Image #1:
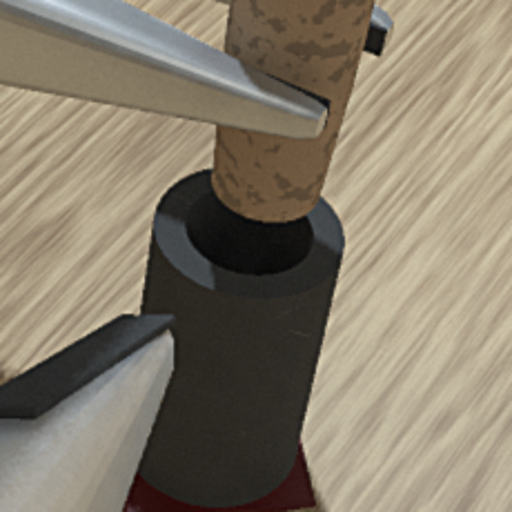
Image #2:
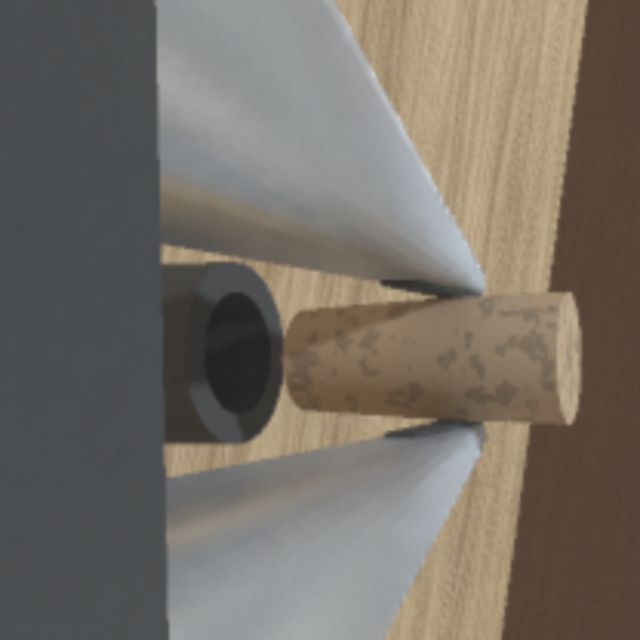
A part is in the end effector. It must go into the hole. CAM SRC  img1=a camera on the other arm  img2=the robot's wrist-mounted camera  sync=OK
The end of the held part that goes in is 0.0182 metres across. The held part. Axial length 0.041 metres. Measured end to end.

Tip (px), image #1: x=266, y=184
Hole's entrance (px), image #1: x=249, y=229
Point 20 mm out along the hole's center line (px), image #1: x=269, y=125
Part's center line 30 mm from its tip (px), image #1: x=298, y=15
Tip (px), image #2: x=307, y=360
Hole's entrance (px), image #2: x=239, y=353
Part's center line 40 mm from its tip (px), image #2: x=560, y=358
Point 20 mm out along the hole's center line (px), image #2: x=360, y=352
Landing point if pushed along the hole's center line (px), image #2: x=245, y=360
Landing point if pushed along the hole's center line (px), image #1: x=255, y=238

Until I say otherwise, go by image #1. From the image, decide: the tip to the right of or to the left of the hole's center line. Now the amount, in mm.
Right, 1.1 mm

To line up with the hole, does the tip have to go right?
No

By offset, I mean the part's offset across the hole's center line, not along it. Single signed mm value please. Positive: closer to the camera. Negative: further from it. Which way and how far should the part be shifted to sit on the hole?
-1.6

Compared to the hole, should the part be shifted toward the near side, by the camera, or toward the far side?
Toward the far side, 1.6 mm.
